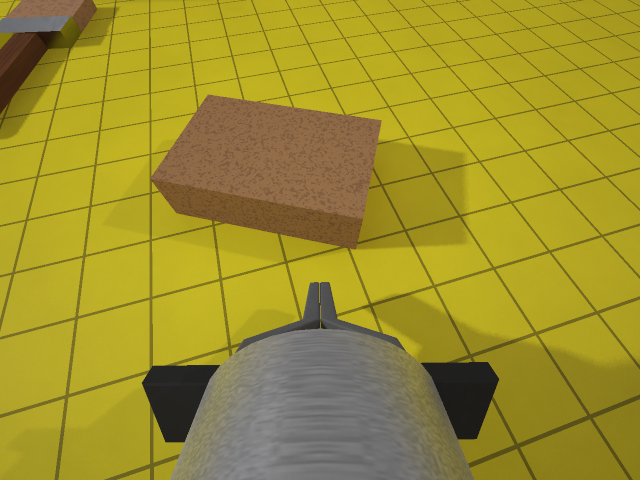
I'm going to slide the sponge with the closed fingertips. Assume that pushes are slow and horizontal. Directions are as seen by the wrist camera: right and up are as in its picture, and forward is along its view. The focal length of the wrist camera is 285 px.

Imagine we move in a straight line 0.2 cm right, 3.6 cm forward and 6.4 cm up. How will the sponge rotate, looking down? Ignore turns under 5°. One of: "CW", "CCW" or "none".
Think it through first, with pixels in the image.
The push goes from (319, 291) to (323, 163).
In the image, it goes mostly up.
The center of mass is at (277, 167).
The push's line passes right of the center of mass.
Pushing up, right of the center of mass, turns it counterclockwise.
Answer: CCW
